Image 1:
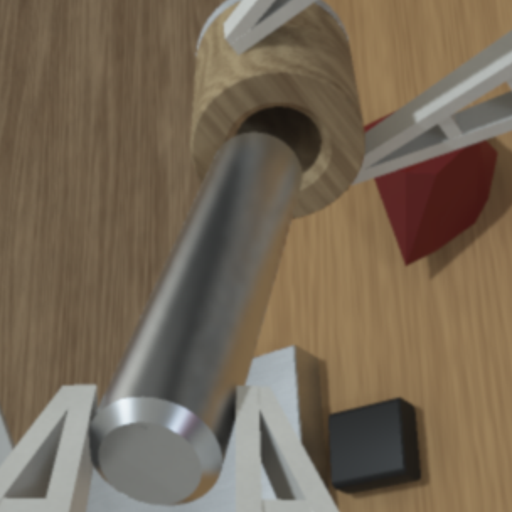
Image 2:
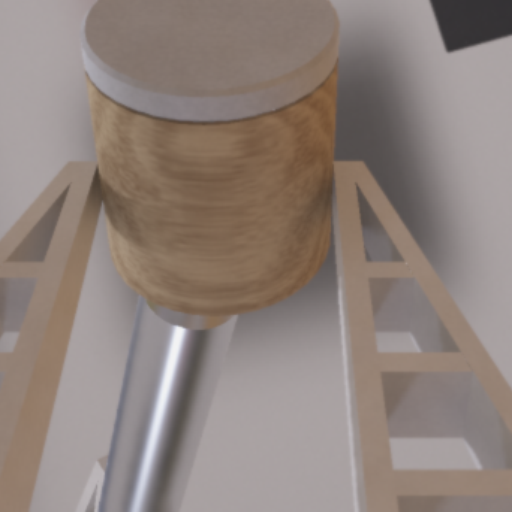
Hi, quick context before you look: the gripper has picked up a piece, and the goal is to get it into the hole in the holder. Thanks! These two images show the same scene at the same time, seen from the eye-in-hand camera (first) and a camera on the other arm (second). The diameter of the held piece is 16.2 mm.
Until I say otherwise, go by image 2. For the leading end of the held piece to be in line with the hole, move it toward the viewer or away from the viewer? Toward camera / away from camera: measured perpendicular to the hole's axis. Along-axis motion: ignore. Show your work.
Image 2: tip at [194, 279], hole at [220, 233]
Image 1: tip at [258, 170], hole at [277, 150]
Let g be the gap along the axis, d the offset away from image 2's camera, and s the offset to the right in image 2
s ≈ -4.3 mm
In image 2 it looks 6.9 mm out along the axis: 0.72 g - 0.69 d - 0.01 s = 6.9
In image 1 it looks -3.7 mm across the axis (right is positive): -0.89 d + 0.46 s = -3.7
Solving: g = 11.4 mm, d = 1.9 mm
=> Toward
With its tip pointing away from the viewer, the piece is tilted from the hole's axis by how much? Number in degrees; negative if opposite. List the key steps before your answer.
Tip at [194, 279]
50 mm back along its center line: [153, 450]
If it were straight, that would be at [208, 466]
The difference has a component of 17.8 px away from the viewer
At about 4.71 px/mm, that's 17.8 / 4.71 = 3.8 mm
Its back end leans asin(3.8 / 50) = 4° that way, so its tip points toward the viewer
=> -4
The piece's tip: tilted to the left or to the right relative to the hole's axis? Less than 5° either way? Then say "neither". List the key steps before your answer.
Tip at [194, 279]
50 mm back along its center line: [153, 450]
If it were straight, that would be at [208, 466]
The difference has a component of 54.5 px to the left
At about 5.35 px/mm, that's 54.5 / 5.35 = 10.2 mm
Its back end leans asin(10.2 / 50) = 12° that way, so its tip points to the right
=> Right
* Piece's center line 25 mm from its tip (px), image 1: [233, 236]
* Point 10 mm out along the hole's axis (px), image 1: [279, 179]
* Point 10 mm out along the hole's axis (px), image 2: [222, 280]
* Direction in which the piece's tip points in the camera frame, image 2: [0.21, -0.77, -0.60]
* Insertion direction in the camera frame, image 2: [0.00, -0.82, -0.57]
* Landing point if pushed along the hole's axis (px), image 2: [191, 227]
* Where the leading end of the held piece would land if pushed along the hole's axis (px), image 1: [257, 137]
